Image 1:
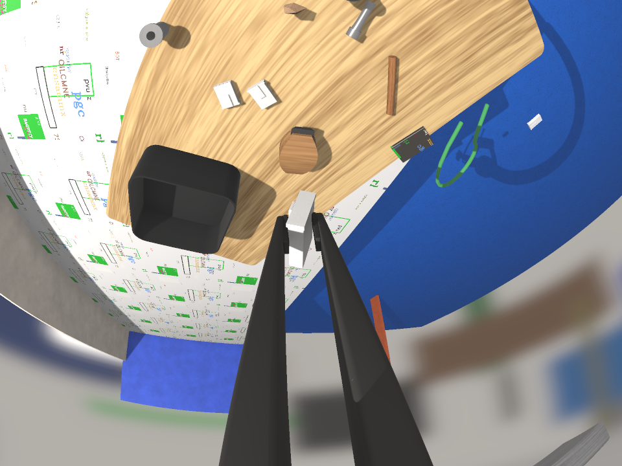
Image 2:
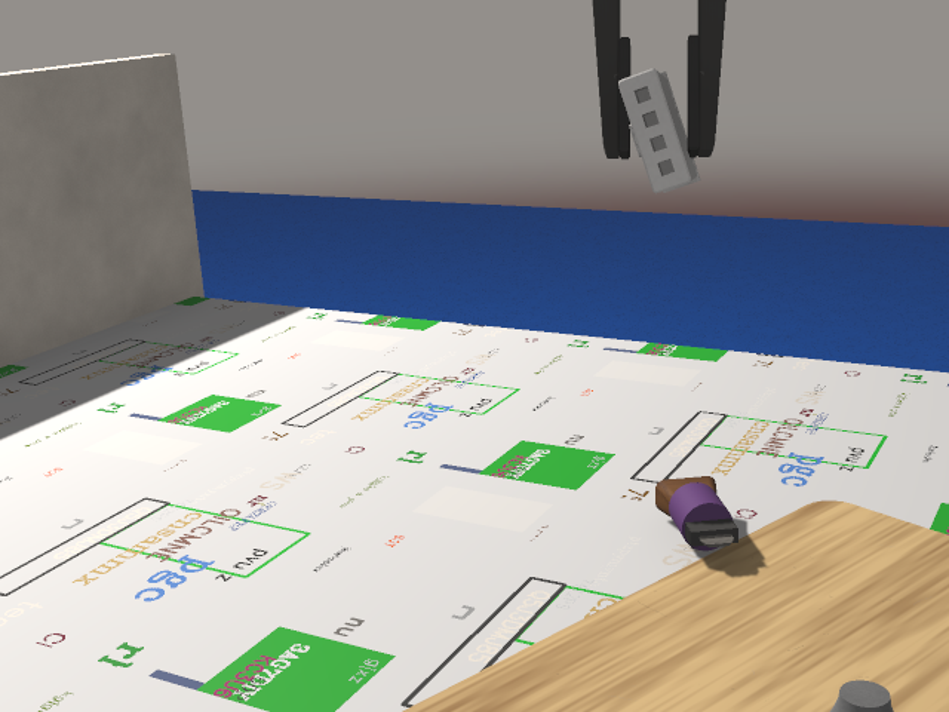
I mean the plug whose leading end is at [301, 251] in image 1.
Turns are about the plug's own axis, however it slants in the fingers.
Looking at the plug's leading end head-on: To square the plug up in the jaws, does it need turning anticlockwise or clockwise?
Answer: Clockwise

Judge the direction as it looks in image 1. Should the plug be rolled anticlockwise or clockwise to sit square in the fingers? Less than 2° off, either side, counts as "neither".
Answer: Anticlockwise

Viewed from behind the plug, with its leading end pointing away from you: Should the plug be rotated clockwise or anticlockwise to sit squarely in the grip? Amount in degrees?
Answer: Anticlockwise, 18°

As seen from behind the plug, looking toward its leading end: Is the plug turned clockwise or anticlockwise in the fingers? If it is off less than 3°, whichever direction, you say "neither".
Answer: Clockwise
